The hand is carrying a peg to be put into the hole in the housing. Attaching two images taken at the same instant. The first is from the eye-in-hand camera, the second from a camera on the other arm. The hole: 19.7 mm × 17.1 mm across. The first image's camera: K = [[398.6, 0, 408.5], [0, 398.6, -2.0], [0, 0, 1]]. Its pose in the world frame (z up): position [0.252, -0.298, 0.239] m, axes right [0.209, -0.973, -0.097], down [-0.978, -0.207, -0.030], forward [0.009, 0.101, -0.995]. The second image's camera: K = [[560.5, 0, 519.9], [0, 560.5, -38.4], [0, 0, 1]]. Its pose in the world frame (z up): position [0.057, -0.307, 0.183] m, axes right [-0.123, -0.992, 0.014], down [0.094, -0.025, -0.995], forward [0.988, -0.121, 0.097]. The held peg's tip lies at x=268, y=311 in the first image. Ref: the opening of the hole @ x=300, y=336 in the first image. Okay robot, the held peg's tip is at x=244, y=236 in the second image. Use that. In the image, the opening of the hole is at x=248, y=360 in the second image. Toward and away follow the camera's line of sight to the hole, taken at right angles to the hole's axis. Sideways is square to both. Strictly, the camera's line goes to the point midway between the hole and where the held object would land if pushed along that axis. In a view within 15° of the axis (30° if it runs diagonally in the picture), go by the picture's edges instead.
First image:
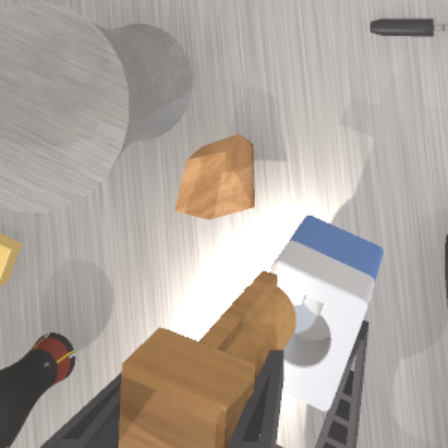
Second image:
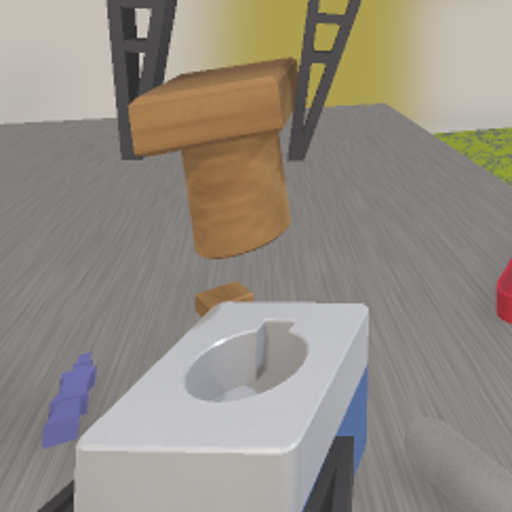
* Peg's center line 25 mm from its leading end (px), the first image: x=188, y=418
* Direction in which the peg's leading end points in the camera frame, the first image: [0.26, -0.04, 0.96]
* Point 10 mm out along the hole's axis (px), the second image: x=250, y=295
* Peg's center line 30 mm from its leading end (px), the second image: x=222, y=75
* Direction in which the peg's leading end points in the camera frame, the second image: [0.12, 0.99, 0.02]
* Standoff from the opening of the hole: 12.8 mm
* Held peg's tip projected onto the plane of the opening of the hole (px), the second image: x=242, y=307
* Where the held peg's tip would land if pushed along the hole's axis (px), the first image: x=290, y=275
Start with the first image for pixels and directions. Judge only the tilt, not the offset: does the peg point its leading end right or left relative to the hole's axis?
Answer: Right
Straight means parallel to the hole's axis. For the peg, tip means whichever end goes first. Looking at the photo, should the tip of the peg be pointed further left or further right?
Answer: It should be pointed further left.
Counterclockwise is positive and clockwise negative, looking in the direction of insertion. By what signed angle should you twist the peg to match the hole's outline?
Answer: -15°
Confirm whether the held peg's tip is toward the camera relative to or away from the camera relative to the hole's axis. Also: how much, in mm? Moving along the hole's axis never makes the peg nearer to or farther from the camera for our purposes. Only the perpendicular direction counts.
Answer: Toward, 13.5 mm
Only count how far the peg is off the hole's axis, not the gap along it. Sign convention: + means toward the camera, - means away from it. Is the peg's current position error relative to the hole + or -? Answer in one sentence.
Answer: The error is +.
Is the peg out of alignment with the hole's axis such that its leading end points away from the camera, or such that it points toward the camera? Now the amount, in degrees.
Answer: Toward, 6 degrees
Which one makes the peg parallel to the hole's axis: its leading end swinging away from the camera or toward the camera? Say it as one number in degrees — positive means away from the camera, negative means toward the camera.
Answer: 6
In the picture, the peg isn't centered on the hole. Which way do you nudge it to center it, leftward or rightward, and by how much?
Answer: Rightward, 10.3 mm
